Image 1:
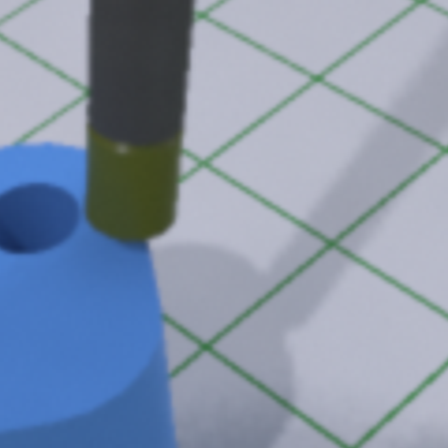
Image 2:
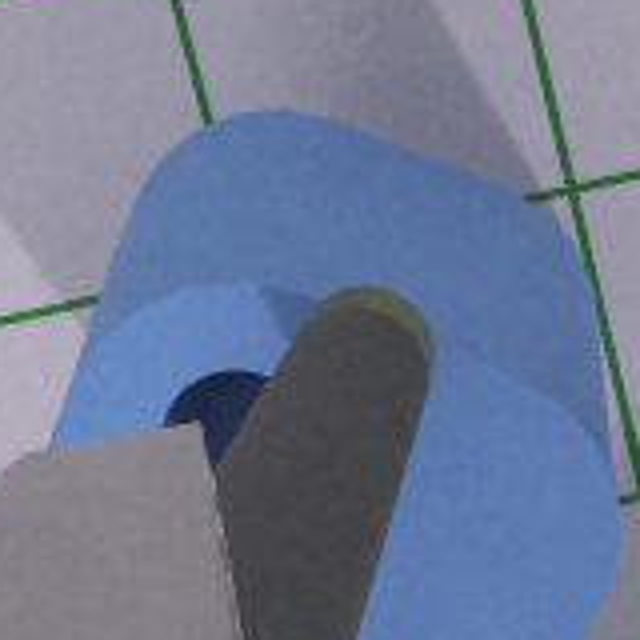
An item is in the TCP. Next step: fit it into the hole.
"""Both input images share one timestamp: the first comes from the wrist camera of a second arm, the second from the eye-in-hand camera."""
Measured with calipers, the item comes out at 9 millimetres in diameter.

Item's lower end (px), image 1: [130, 220]
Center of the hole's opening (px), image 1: [30, 217]
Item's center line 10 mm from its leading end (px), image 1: [135, 133]
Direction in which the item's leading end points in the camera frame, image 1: [-0.04, 0.67, 0.74]
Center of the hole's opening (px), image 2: [237, 443]
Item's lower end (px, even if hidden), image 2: [366, 353]
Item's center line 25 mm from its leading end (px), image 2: [338, 417]
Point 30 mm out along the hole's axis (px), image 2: [204, 623]
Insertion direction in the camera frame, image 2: [0.08, -0.31, 0.95]
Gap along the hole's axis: 2 mm
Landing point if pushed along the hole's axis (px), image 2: [367, 341]
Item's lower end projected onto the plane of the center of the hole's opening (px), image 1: [132, 238]
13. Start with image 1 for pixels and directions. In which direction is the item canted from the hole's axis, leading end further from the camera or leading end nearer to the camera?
Nearer
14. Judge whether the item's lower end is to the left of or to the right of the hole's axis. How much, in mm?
10 mm right
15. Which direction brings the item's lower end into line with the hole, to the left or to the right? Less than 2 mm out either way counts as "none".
Left
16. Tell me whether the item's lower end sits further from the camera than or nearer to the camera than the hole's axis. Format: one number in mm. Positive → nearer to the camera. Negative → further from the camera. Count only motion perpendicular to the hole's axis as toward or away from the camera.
5
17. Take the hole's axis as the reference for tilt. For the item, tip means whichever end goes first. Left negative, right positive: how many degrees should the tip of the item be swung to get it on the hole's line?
9°
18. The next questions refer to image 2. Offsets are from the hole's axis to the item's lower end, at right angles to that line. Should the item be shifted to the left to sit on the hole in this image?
Yes
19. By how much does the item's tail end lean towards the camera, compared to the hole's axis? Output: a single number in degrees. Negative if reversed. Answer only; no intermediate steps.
10
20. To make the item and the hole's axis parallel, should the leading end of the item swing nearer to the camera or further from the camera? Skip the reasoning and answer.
Nearer
